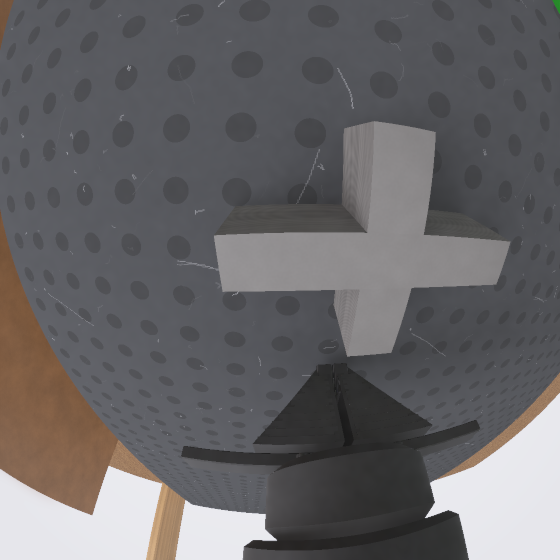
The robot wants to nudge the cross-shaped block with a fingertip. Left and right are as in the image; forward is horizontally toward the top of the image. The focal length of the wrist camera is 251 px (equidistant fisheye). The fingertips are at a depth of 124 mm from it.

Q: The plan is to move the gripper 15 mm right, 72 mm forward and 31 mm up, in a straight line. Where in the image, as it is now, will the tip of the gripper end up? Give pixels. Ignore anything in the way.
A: (427, 287)

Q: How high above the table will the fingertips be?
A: 37 mm

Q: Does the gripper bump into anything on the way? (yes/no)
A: yes

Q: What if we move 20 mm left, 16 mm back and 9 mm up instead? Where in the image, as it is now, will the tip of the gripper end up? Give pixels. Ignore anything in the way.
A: (292, 404)
